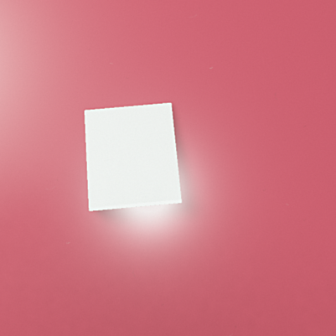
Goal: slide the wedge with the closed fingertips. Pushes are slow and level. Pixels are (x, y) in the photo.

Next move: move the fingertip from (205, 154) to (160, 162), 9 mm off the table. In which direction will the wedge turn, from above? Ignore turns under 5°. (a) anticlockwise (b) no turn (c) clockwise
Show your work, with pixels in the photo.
In the photo, it goes mostly left.
The center of mass is at (132, 168).
The push's line passes through the center of mass.
Pushing left, through the center of mass, slides it with almost no turn.
Answer: b
